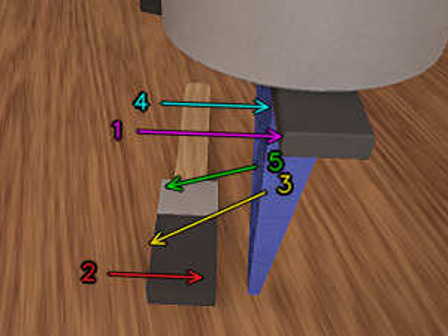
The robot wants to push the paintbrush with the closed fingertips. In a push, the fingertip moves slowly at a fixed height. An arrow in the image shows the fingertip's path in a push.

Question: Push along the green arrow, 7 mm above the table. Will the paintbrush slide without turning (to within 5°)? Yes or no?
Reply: Yes
